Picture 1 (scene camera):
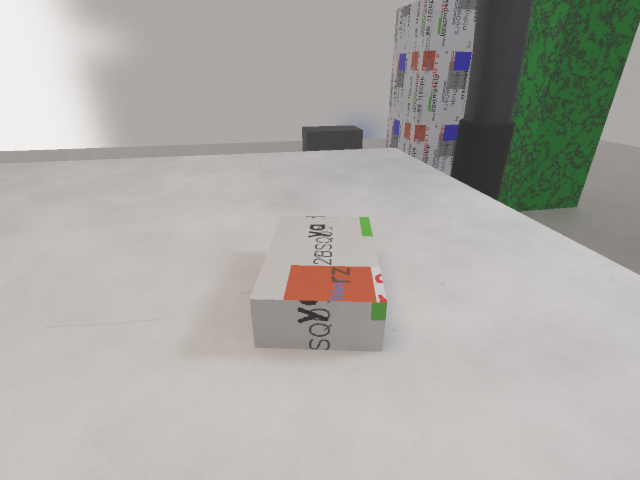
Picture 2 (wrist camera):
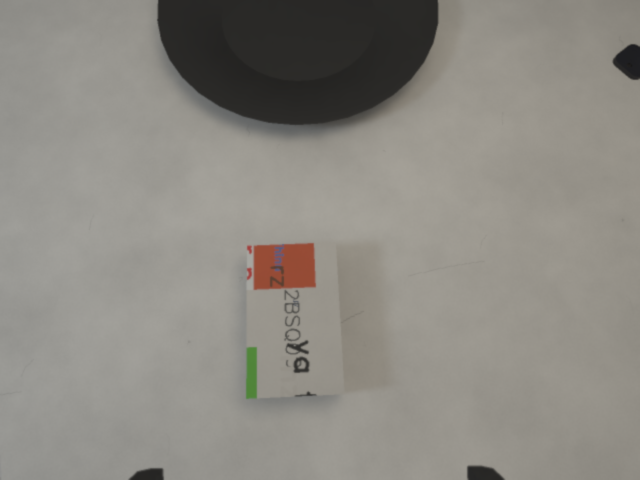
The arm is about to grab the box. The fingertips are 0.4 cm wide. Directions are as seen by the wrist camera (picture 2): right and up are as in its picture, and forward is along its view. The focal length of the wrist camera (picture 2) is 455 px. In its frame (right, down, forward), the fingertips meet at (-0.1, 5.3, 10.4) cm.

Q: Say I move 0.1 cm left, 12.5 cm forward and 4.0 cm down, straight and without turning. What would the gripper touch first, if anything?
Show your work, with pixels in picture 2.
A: Path of the gripper's tip: (315, 473) to (315, 426)
Height above the table: 15.5 cm to 2.4 cm
Nothing is in the way.
Answer: Nothing
